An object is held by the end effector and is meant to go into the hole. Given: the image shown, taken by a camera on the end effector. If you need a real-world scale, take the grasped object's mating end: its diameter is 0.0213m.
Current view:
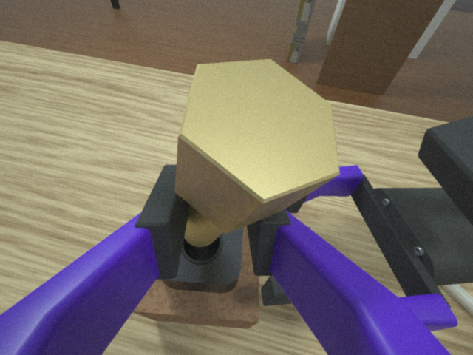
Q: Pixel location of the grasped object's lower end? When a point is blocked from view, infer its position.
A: [200, 229]
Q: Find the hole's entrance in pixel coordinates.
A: [201, 242]
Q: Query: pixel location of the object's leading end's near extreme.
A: [202, 243]
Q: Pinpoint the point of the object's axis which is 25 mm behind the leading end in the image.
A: [206, 219]
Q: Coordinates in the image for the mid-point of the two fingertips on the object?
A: [216, 187]
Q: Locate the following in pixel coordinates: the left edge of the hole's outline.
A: [183, 246]
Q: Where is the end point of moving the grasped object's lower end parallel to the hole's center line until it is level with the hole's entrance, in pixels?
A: [201, 238]
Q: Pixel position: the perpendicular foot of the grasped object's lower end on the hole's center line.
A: [200, 233]
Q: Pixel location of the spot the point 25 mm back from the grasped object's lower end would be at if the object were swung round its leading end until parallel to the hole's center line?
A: [196, 208]
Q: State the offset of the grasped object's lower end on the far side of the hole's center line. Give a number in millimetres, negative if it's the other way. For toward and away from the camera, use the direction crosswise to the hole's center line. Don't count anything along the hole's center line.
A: 2.7
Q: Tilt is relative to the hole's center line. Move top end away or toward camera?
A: away
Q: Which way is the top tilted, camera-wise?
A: Toward the camera.
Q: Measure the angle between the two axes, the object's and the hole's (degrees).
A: 17
